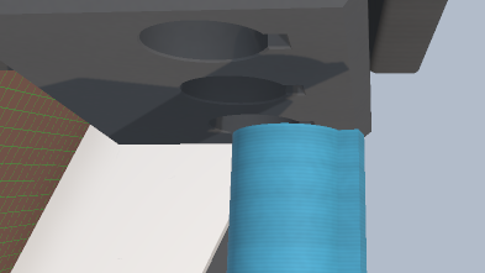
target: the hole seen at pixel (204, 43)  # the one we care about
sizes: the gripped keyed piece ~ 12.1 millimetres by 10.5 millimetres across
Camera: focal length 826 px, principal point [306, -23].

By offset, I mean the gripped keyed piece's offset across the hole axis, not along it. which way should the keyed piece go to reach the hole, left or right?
left
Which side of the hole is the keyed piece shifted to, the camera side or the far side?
The far side, 5.8 mm.
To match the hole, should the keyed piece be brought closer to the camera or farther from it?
Closer
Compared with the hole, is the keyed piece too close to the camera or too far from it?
Too far
